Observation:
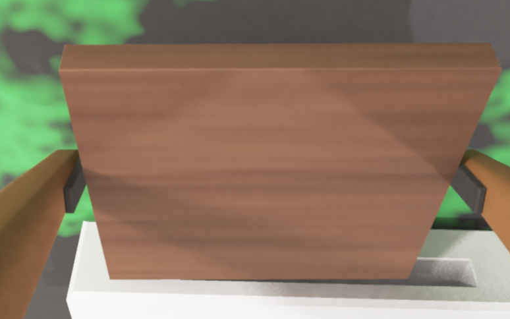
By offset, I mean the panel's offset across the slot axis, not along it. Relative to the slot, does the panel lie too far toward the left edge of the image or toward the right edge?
It lies too far toward the left edge.
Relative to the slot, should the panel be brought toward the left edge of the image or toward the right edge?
It should be brought toward the right edge.
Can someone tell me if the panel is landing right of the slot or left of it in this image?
It's landing left of it.
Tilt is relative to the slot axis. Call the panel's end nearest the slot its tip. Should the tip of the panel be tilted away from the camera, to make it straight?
No
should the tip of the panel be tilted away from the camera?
no
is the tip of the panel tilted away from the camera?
yes
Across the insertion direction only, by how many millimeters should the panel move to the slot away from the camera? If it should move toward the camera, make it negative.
+5.9 mm
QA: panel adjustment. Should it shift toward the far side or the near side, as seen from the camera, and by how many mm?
Far side, 5.9 mm
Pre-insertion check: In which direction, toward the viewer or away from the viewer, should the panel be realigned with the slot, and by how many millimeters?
Away from the viewer, 5.9 mm
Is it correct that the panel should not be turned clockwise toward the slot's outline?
No
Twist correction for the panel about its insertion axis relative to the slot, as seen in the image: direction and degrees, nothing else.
clockwise 2°
